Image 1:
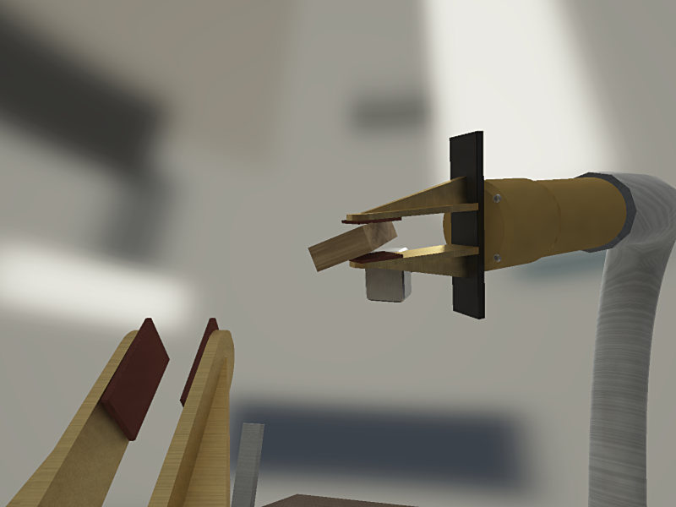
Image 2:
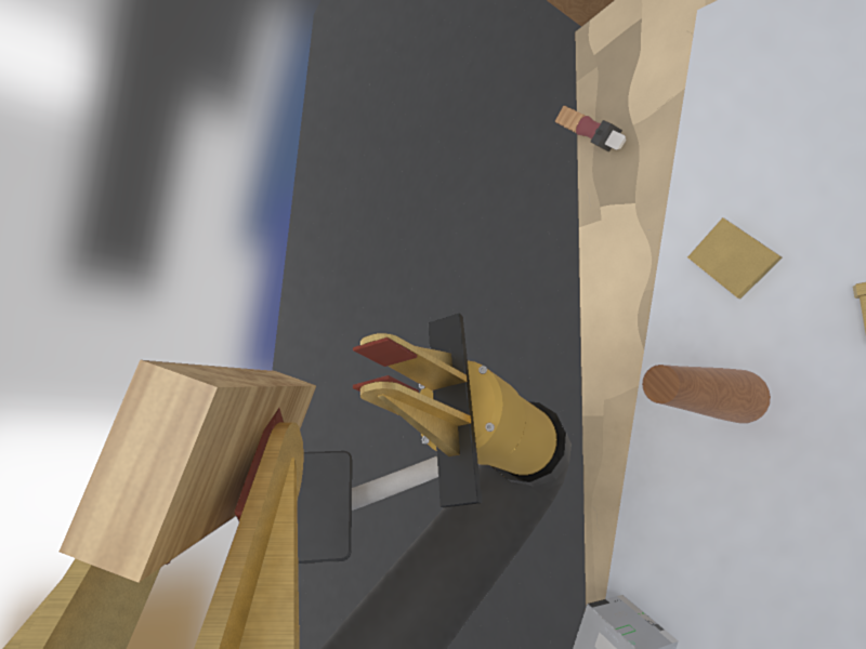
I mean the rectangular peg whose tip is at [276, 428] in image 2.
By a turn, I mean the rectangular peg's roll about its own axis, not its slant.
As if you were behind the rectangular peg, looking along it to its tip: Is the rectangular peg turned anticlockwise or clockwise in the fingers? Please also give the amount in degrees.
19° clockwise
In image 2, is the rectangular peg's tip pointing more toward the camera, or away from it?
Away
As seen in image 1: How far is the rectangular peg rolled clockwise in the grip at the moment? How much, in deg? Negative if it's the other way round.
-19
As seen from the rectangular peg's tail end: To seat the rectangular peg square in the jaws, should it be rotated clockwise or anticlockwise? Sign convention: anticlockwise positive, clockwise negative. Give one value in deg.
19
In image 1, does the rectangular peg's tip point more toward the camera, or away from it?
Toward
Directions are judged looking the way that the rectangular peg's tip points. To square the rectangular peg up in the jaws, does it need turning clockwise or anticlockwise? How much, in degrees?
19° anticlockwise
